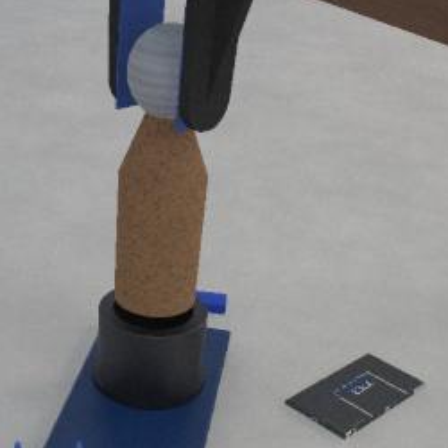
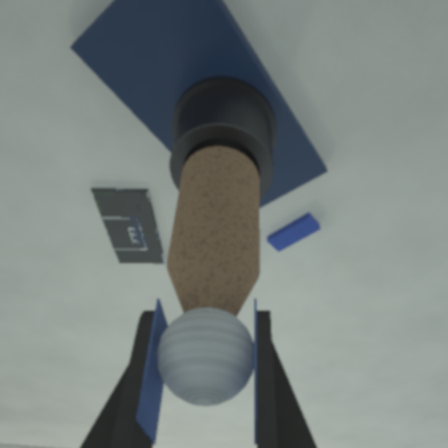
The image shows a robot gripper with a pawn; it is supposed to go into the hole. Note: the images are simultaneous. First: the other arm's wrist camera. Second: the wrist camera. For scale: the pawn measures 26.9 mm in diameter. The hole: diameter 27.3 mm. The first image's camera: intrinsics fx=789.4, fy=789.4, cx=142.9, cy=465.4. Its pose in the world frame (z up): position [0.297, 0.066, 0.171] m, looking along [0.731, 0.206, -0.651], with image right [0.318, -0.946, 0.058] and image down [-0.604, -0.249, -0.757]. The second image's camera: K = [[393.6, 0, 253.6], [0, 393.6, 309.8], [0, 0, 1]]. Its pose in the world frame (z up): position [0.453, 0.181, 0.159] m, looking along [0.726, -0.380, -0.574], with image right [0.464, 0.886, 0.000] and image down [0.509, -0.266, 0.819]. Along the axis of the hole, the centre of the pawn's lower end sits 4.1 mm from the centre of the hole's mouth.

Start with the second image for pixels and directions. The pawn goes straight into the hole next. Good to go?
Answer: Yes. It's lined up and straight, so slide it straight in.
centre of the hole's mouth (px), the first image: (153, 308)
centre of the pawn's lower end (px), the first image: (154, 297)
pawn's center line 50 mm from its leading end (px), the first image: (165, 144)
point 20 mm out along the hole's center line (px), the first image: (157, 252)
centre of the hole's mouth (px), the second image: (221, 173)
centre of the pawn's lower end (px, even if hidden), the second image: (220, 180)
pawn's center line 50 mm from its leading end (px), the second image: (211, 294)
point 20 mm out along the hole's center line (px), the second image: (218, 211)
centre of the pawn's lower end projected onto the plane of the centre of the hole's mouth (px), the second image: (221, 173)
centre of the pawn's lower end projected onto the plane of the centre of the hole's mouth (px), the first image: (153, 308)
